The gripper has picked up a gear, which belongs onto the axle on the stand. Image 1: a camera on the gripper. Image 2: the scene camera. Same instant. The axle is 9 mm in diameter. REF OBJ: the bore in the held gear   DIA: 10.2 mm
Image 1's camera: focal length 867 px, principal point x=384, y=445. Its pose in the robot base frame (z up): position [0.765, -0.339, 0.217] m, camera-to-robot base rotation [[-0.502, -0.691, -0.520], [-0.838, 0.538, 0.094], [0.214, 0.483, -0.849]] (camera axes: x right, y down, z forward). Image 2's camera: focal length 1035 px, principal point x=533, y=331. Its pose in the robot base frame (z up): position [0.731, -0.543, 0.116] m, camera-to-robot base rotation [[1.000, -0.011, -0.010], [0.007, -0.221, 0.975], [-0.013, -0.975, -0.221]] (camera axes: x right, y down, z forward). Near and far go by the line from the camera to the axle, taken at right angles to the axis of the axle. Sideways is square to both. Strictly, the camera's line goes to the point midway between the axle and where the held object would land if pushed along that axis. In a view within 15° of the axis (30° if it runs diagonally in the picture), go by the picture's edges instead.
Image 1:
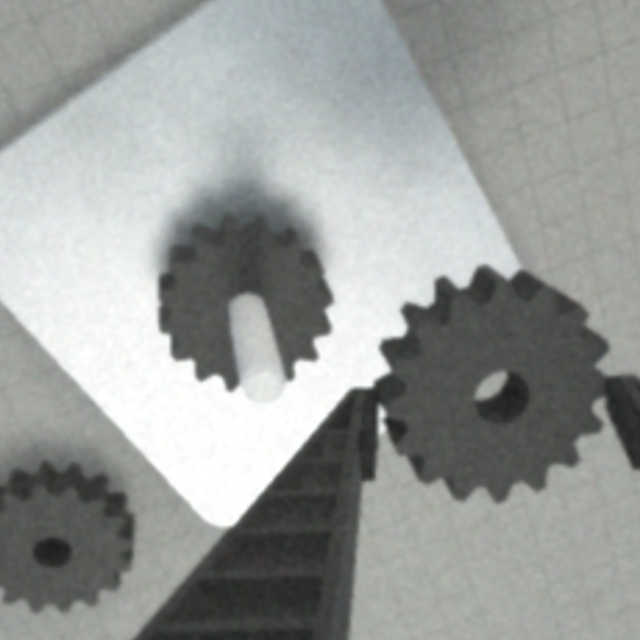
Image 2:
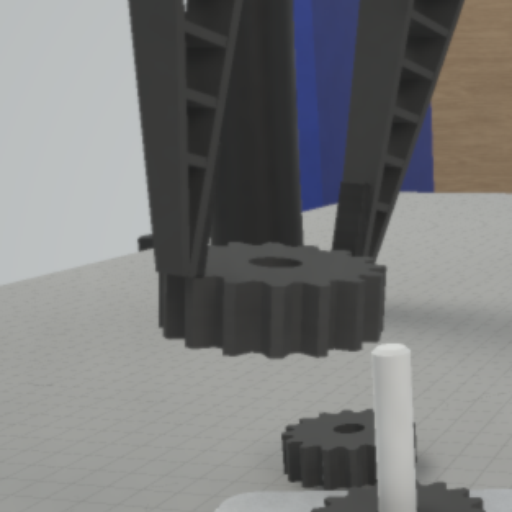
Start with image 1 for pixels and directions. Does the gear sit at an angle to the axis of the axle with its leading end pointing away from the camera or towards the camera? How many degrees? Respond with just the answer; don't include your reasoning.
6 degrees away
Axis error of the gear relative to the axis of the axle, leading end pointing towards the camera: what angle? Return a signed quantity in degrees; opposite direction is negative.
-6
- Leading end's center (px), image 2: x=273, y=328
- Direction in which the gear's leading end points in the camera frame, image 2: [-0.09, 0.97, 0.24]
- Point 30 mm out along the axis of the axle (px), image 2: x=385, y=218
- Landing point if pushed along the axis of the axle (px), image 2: x=278, y=392
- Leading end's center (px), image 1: x=481, y=374
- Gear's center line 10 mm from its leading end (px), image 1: x=496, y=392
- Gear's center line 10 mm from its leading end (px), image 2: x=275, y=278
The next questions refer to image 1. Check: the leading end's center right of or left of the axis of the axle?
Right
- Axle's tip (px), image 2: x=390, y=346
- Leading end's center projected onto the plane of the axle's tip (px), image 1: x=461, y=348
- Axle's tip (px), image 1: x=264, y=387
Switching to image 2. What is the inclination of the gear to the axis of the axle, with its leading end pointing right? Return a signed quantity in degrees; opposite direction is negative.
-5
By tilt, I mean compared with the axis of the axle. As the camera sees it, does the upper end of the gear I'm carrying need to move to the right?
No
